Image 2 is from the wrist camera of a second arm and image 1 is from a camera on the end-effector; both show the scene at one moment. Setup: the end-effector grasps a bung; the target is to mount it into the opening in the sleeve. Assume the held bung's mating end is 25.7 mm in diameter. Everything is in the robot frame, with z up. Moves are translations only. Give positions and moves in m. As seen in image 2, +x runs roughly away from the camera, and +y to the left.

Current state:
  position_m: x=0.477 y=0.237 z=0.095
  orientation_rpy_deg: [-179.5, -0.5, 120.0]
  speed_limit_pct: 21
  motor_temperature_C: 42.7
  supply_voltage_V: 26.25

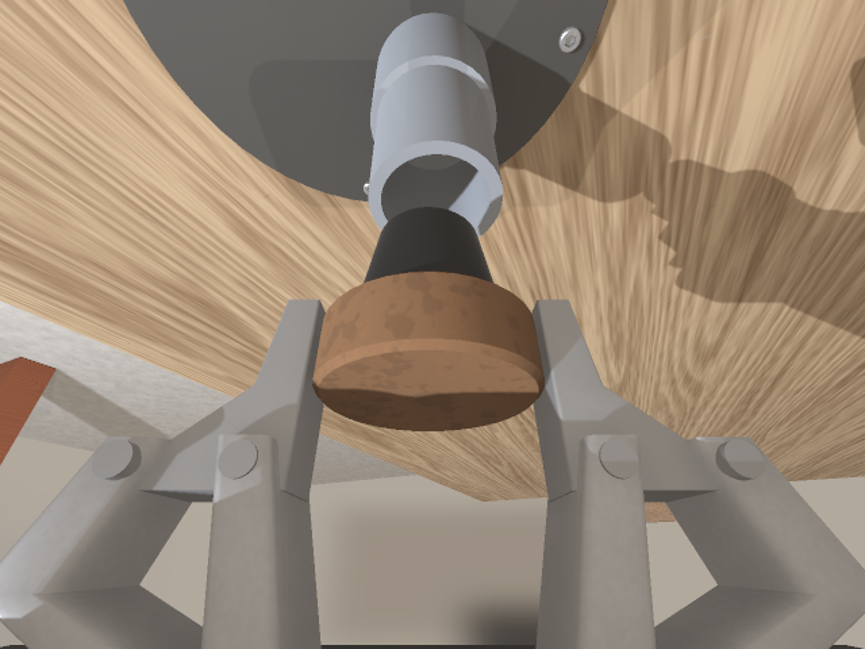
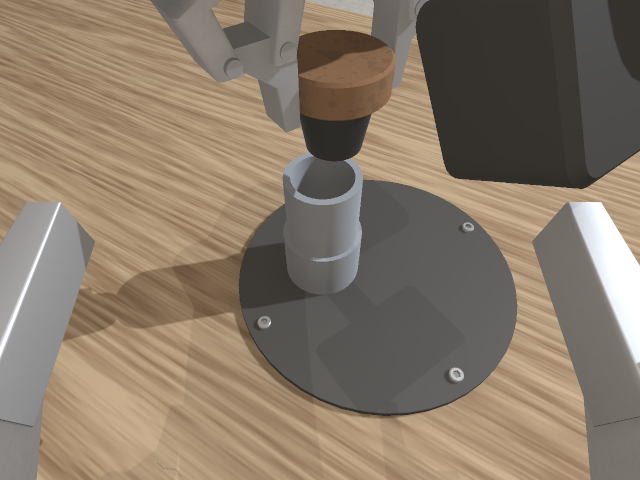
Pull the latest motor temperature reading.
42.7 C

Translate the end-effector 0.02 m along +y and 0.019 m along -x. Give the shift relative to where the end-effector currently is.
x=-0.019 y=0.020 z=0.000
